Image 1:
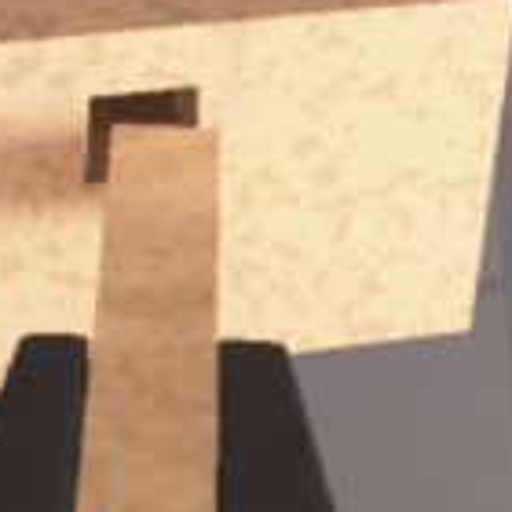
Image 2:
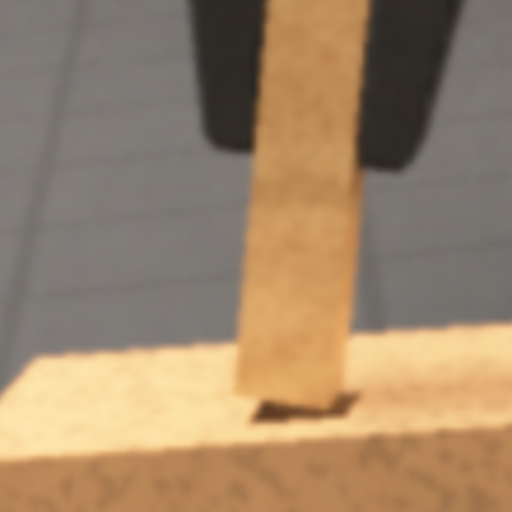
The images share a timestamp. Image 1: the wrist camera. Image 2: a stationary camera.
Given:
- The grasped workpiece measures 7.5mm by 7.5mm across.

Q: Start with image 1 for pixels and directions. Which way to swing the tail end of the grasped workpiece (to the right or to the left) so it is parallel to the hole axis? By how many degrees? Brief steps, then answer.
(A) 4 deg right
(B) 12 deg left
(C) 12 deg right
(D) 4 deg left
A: Leading end at (164, 168)
20 mm back along its center line: (153, 387)
If it were straight, that would be at (224, 387)
The difference has a component of 69.1 px to the left
At about 16.52 px/mm, that's 69.1 / 16.52 = 4.2 mm
Its tail end leans asin(4.2 / 20) = 12° that way, so its leading end points to the right
So: C
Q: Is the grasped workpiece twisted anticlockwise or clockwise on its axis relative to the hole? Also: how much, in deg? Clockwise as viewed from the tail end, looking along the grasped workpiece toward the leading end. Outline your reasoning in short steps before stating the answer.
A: Across its leading end, its midline runs from (111, 166) to (217, 171)
Matched to the hole, that would run from (111, 166) to (217, 170)
So it's rolled about 0°
So: 0 deg
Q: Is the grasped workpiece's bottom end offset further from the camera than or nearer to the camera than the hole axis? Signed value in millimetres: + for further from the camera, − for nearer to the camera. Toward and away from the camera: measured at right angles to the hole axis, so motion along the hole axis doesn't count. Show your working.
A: Image 1: leading end at (164, 168), hole at (142, 136)
Image 2: leading end at (288, 389), hole at (304, 408)
Let g be the gap along the axis, d the offset away from image 1's camera, and s the offset to the right in image 1
s ≈ 0.9 mm
In image 1 it looks 2.6 mm out along the axis: 0.66 g + 0.75 d = 2.6
In image 2 it looks 1.6 mm out along the axis: 0.97 g + 0.24 d - 0.01 s = 1.6
Solving: g = 1.0 mm, d = 2.6 mm
So: 2.6
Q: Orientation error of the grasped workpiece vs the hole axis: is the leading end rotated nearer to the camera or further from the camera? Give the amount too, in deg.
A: further, 4 deg
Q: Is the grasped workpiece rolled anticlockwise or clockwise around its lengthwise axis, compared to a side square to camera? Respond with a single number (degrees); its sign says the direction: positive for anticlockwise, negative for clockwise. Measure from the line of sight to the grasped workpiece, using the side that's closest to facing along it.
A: 1
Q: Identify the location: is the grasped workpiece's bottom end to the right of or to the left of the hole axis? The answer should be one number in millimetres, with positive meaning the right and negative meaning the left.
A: 0.9
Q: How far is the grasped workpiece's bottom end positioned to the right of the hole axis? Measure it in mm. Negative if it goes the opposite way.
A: 0.9
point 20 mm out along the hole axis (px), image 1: (198, 350)
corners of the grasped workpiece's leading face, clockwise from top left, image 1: (112, 124), (219, 129), (214, 211), (110, 207)
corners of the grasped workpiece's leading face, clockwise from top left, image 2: (251, 370), (343, 384), (327, 409), (233, 395)
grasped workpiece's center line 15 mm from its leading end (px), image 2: (306, 201)
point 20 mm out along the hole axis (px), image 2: (272, 152)
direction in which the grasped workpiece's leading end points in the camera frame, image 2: [-0.11, 0.90, 0.42]
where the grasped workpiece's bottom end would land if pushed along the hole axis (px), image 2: (290, 402)
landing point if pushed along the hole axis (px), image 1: (161, 159)
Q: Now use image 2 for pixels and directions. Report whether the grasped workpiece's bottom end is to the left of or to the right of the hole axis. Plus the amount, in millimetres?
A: left, 1.0 mm
